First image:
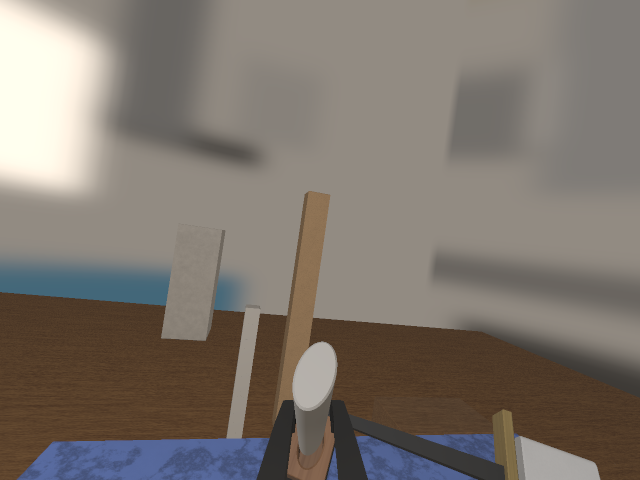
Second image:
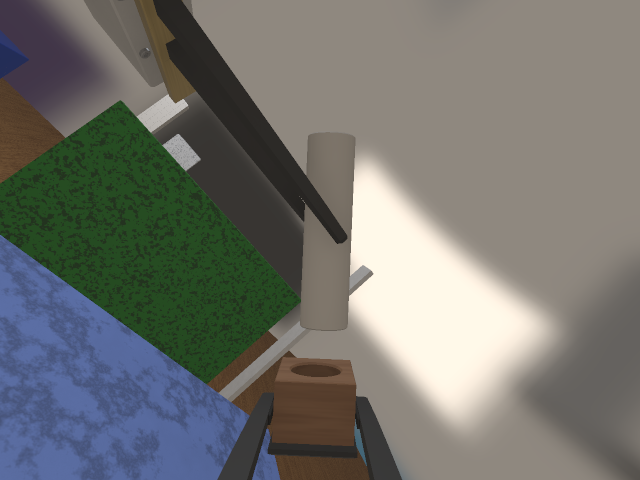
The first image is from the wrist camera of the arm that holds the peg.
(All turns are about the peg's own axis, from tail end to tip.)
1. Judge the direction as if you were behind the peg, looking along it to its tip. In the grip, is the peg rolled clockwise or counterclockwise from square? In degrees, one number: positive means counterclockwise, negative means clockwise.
-19
